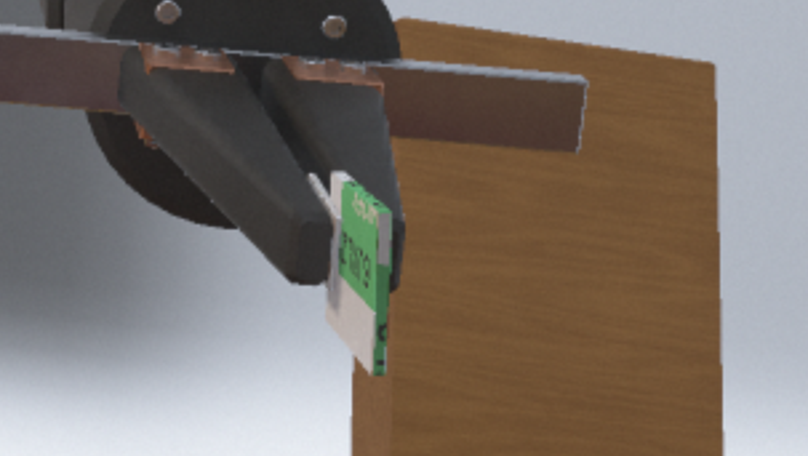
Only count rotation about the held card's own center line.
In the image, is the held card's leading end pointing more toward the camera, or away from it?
toward
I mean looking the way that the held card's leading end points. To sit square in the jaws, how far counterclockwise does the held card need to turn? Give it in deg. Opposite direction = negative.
3
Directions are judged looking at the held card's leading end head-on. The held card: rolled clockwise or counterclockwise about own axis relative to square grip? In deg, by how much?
3° counterclockwise
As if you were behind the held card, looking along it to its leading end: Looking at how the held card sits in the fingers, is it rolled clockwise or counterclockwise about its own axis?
clockwise
